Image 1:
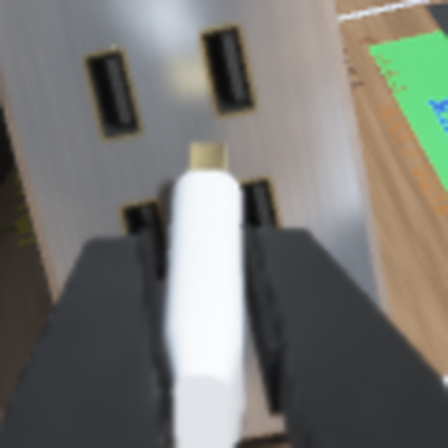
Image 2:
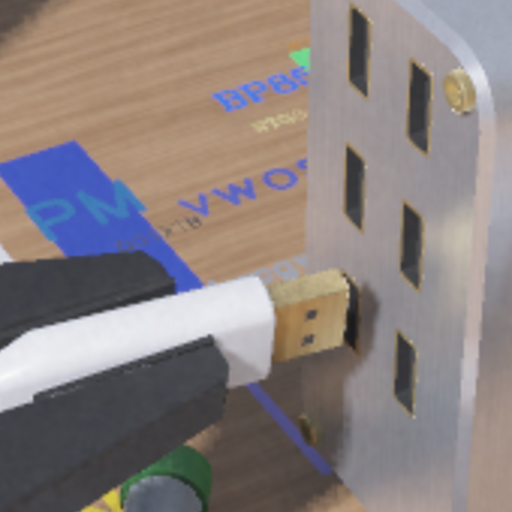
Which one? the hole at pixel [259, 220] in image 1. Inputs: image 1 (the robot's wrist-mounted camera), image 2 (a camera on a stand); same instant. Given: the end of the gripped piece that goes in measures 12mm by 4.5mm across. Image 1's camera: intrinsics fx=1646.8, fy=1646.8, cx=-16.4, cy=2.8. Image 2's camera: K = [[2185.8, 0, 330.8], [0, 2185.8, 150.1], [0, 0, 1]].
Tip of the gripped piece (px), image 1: (209, 182)
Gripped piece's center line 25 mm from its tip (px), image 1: (206, 284)
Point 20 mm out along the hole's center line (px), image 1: (278, 297)
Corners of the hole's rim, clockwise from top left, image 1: (233, 185), (268, 178), (284, 255), (249, 262)
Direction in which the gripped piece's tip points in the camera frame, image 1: [0.14, -0.38, 0.91]
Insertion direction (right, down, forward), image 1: [0.03, -0.37, 0.93]
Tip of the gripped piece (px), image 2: (340, 306)
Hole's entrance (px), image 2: (404, 373)
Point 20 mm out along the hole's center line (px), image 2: (284, 417)
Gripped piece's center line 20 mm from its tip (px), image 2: (208, 340)
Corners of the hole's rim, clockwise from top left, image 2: (397, 330), (415, 350), (412, 415), (394, 395)
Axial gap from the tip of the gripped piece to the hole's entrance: 8 mm
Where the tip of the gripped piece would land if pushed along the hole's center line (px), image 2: (388, 290)
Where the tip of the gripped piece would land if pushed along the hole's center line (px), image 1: (203, 155)
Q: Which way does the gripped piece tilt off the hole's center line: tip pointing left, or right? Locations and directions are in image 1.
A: Right
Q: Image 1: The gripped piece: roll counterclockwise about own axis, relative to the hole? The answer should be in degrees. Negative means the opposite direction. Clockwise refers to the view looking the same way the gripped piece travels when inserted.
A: -9
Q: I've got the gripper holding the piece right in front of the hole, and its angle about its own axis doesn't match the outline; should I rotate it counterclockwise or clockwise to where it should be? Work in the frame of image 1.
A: Rotate it 9° counterclockwise.
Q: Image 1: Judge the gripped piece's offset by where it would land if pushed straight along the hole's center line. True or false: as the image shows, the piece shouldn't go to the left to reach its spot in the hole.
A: True
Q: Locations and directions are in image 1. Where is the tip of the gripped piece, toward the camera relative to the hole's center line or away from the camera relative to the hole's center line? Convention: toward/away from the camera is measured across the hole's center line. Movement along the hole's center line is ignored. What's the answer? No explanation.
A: Toward
